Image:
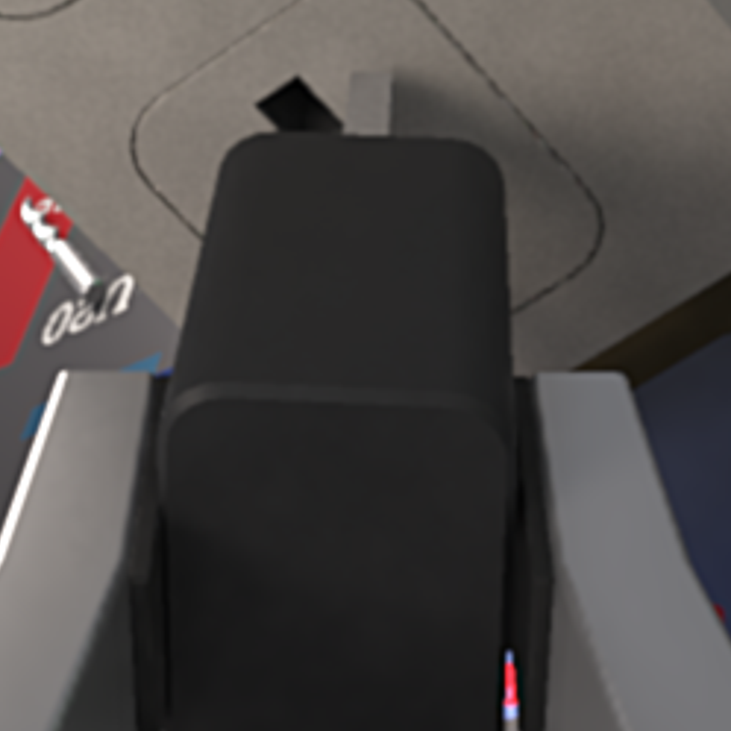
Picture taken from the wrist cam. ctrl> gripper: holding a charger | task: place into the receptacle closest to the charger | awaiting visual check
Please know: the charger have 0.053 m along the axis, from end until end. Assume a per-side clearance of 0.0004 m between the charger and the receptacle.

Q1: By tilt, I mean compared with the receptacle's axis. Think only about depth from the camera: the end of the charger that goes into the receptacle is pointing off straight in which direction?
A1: Away from the camera

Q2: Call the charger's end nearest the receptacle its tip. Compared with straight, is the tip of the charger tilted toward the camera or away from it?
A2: The tip is tilted 4° away from the camera.

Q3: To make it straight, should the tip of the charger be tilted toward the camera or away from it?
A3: The tip should be tilted 4° toward the camera.

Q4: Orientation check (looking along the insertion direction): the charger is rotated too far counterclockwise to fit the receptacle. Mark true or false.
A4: False

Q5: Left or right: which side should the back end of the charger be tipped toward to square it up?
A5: Right
